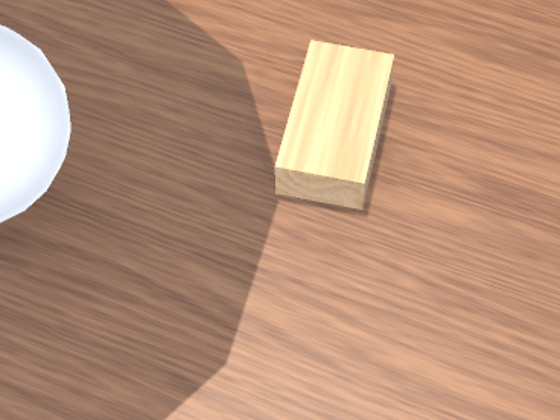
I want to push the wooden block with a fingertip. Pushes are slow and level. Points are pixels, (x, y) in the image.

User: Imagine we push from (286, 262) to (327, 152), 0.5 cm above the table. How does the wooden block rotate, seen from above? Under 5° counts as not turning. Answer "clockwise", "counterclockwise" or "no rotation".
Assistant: no rotation
